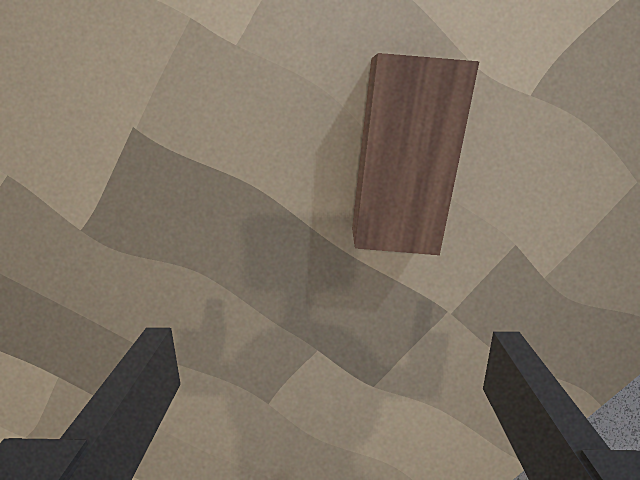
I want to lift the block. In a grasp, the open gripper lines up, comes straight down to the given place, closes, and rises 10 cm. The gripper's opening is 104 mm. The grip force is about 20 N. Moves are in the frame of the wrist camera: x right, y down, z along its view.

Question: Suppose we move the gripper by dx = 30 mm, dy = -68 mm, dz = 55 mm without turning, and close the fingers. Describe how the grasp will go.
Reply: It's held firmly, and lifts cleanly.

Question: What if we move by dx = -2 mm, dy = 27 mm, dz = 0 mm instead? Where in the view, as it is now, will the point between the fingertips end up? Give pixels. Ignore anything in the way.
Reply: (324, 440)
